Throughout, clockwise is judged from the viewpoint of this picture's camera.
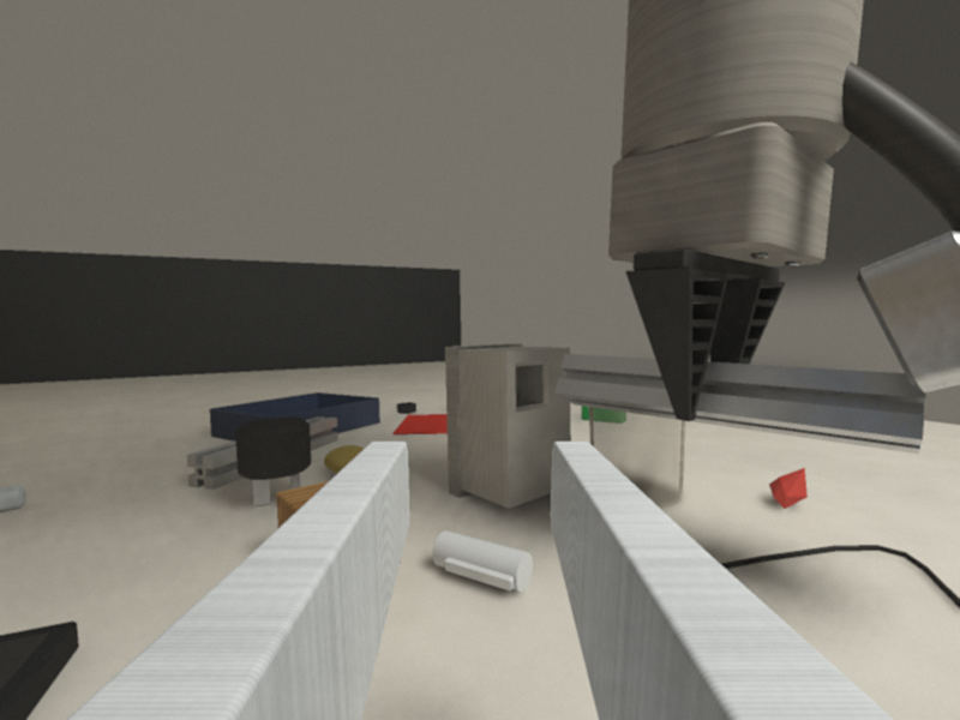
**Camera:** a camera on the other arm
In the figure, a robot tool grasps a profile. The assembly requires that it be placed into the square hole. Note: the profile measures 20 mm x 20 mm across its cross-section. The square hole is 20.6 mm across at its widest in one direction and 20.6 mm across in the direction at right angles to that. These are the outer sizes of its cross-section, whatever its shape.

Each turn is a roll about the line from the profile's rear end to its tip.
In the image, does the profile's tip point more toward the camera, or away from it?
Away

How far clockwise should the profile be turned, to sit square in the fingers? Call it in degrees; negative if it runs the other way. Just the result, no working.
-24

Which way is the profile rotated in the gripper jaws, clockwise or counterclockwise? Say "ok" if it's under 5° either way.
Clockwise
